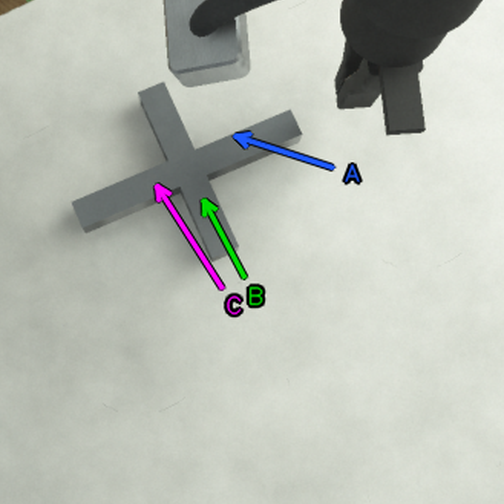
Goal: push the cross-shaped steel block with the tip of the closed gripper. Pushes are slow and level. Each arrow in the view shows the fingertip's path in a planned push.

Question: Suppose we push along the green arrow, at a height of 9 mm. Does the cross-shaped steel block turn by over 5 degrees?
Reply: No
